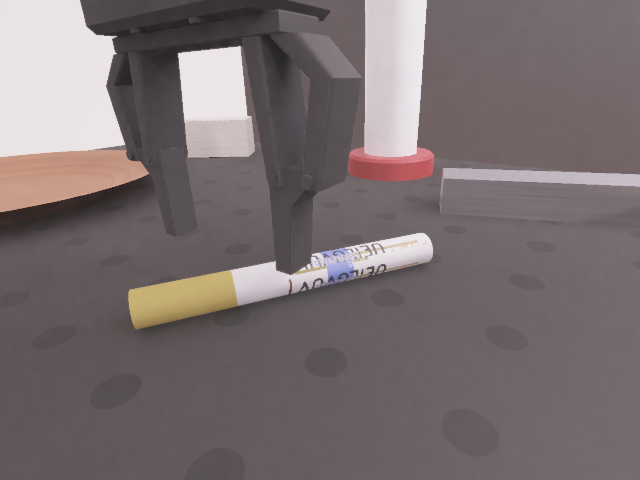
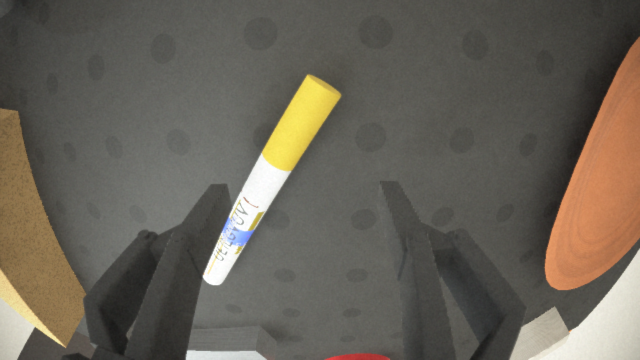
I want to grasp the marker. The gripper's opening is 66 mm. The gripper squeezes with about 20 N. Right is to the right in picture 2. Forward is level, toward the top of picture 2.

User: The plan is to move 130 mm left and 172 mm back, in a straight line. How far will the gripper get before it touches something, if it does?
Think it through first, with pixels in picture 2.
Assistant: Path of the gripper's tip: [302, 196] to [178, 340]
Height above the table: 21 mm to 21 mm
After 201 mm, a finger hits the solid steel bar at [222, 351].
Answer: About 201 mm
